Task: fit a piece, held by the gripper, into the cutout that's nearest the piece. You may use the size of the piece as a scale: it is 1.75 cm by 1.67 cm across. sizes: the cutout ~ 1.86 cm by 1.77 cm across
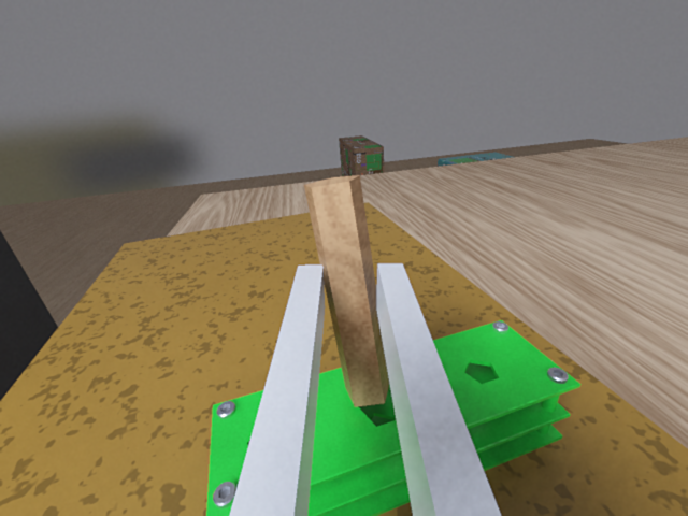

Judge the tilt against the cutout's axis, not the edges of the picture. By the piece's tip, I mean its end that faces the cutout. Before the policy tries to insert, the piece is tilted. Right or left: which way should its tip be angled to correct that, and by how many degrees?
Left, 5.3 degrees

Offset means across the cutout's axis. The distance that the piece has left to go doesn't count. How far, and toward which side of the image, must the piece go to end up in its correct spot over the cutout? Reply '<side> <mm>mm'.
right 5mm

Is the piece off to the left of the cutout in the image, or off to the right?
It's off to the left.

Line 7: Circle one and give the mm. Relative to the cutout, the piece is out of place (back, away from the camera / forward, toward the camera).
Back, away from the camera, 4 mm

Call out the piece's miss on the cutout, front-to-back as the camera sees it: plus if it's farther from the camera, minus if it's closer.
+4 mm

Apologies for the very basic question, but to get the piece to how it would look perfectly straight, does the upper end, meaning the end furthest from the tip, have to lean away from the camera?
No

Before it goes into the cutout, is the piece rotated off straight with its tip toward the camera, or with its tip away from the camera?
It's rotated with its tip toward the camera.

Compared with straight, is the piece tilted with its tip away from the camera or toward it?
It's tilted with its tip toward the camera.

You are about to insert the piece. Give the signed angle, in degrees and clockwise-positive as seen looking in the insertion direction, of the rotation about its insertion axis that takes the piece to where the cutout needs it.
-17.0°

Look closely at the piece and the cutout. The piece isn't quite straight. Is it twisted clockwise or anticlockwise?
clockwise

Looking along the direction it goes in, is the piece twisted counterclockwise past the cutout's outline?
No.
